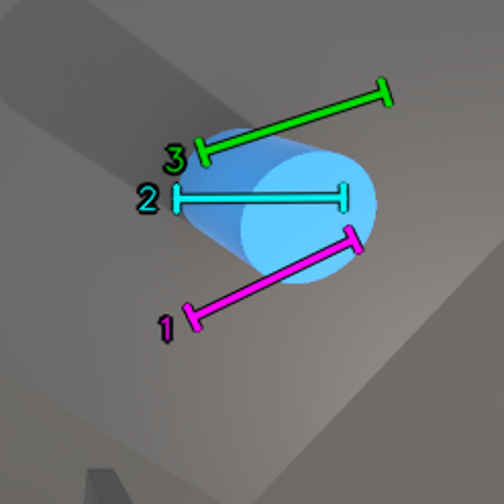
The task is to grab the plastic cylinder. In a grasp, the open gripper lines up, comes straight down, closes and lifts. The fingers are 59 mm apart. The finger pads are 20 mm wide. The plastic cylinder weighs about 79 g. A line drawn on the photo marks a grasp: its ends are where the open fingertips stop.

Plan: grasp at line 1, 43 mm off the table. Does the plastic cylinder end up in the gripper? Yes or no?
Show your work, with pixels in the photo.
Open fingertips: [192, 317] and [353, 239]
Way in: clear.
The fingers overlap it by 22 mm from their tips.
They only catch its edge, so the first finger pushes it aside.
Answer: No
